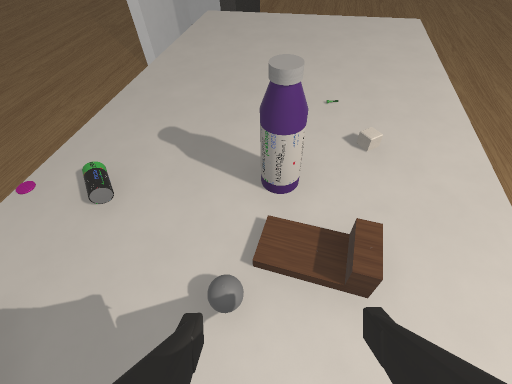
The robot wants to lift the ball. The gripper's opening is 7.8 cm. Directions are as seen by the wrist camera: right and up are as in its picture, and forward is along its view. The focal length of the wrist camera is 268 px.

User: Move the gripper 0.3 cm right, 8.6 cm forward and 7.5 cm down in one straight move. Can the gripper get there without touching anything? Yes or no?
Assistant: No

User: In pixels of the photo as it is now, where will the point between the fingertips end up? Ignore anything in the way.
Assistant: [276, 364]
